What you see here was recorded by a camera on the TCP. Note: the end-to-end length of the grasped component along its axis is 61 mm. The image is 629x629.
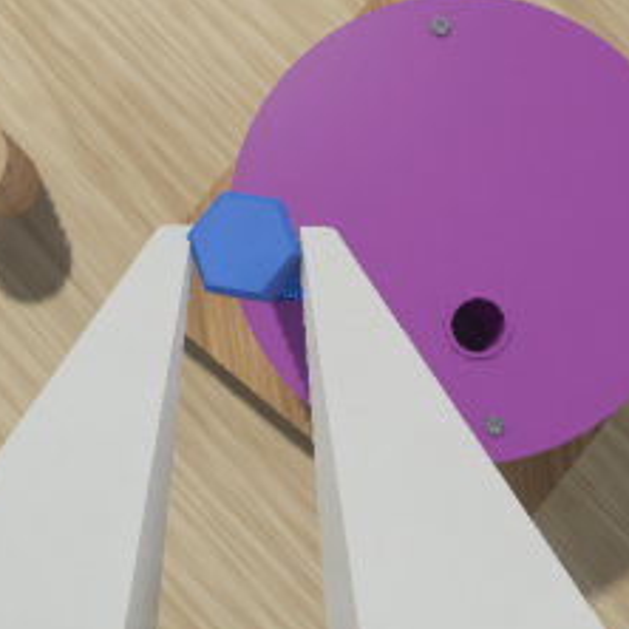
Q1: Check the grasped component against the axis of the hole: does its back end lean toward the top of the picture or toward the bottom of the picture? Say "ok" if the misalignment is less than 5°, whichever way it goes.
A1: ok
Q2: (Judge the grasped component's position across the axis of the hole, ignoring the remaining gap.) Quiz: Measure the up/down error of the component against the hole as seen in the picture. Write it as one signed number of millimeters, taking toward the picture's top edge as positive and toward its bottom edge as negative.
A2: +10 mm
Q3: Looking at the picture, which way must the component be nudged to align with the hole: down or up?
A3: Down
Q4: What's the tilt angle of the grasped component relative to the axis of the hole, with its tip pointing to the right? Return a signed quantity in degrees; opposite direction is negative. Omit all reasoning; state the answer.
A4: 2
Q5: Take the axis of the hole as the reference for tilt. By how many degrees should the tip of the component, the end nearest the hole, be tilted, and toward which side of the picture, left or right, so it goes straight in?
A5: 2° to the left
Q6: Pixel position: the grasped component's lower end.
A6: (286, 279)
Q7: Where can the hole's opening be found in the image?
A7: (478, 325)
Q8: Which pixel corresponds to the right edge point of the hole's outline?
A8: (505, 324)
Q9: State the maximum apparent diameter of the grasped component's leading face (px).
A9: 46
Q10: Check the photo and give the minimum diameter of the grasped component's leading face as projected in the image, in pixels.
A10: 45
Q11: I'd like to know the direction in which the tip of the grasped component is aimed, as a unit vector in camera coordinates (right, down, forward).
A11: [0.14, 0.25, 0.96]
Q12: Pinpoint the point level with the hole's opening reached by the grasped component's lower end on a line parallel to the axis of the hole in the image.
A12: (286, 279)
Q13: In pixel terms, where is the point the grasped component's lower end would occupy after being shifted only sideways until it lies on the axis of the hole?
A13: (478, 325)
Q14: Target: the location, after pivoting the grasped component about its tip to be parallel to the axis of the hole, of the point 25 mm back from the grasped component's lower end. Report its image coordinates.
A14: (276, 265)
